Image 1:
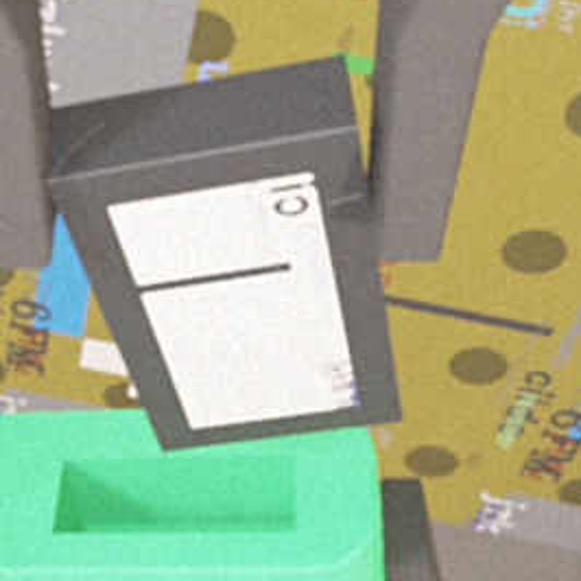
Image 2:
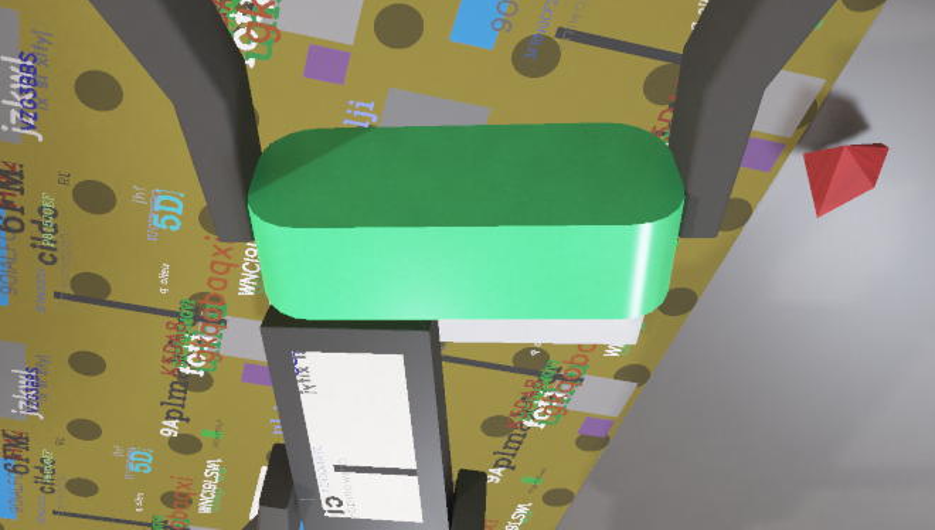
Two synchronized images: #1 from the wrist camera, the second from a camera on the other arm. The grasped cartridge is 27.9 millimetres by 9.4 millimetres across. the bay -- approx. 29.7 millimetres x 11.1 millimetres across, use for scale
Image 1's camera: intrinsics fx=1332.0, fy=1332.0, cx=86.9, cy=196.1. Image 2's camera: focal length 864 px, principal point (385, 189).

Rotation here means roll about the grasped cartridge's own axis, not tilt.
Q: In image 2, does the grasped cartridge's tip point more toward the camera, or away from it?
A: toward

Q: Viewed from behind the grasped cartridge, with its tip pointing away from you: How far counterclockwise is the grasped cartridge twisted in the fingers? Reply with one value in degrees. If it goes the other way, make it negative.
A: 3

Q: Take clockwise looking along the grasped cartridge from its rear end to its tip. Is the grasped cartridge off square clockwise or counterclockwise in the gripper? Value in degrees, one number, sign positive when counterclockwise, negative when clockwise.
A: 3
